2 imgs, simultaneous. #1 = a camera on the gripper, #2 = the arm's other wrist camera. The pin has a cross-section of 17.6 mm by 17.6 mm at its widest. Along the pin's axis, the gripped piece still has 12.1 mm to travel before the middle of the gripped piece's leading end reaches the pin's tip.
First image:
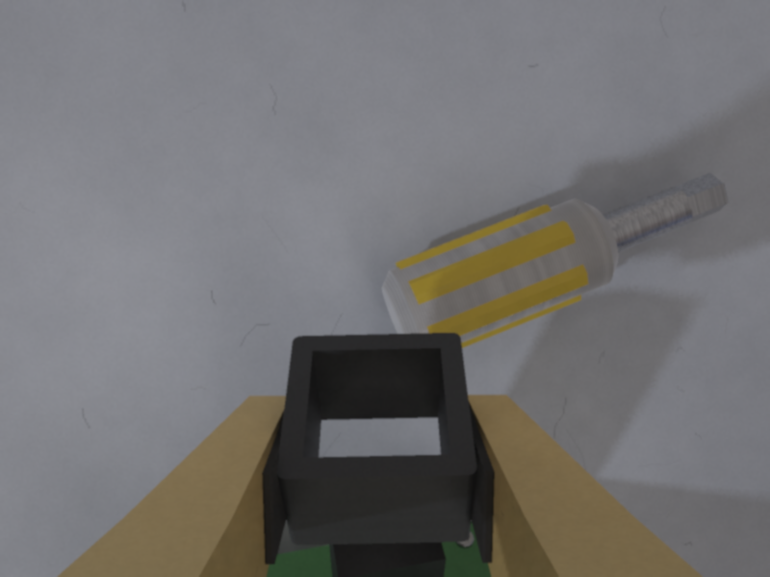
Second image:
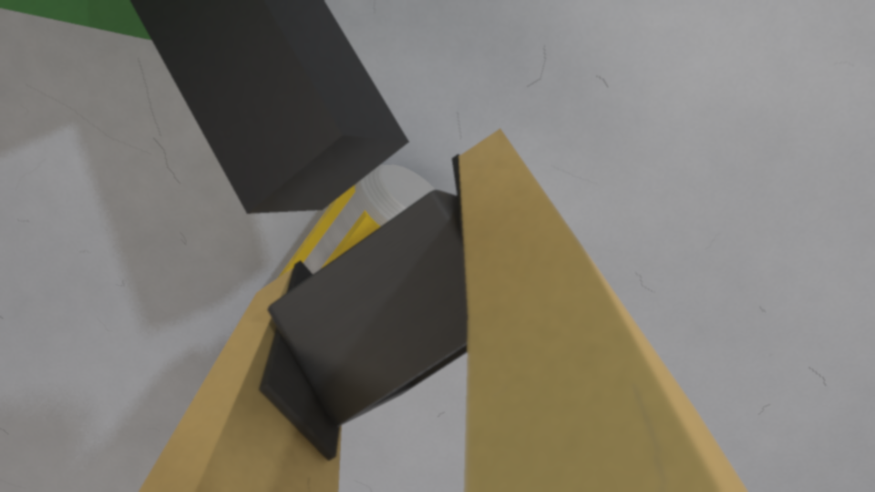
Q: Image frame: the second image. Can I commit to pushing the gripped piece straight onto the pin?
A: No. Twist the gripped piece 11 degrees counterclockwise, as seen from its rear end. Move the gripped piece 1.0 mm left and 2.0 mm toward the camera. Then push it straight on.
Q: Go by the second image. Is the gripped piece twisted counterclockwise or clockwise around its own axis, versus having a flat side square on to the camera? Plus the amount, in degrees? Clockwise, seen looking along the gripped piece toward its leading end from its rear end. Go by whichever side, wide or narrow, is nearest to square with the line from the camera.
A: Counterclockwise, 16 degrees
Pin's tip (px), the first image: [382, 520]
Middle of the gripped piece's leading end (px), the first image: [379, 468]
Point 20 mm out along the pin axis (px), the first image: [382, 450]
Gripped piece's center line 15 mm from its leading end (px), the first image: [376, 407]
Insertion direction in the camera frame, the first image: [0.00, 0.74, 0.67]
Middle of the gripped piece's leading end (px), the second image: [383, 251]
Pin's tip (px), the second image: [331, 176]
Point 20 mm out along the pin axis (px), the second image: [404, 303]
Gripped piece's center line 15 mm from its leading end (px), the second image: [442, 346]
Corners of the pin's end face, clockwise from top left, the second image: [246, 214], [342, 135], [409, 141], [322, 210]
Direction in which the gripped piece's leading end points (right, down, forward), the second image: [-0.53, -0.83, 0.16]
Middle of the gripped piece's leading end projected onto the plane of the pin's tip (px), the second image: [340, 176]
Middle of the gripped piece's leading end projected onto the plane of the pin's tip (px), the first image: [379, 508]
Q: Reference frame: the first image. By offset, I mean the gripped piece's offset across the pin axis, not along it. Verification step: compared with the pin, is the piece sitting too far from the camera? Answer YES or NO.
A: YES
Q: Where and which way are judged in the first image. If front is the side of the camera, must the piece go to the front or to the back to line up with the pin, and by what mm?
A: To the front, 2.2 mm.
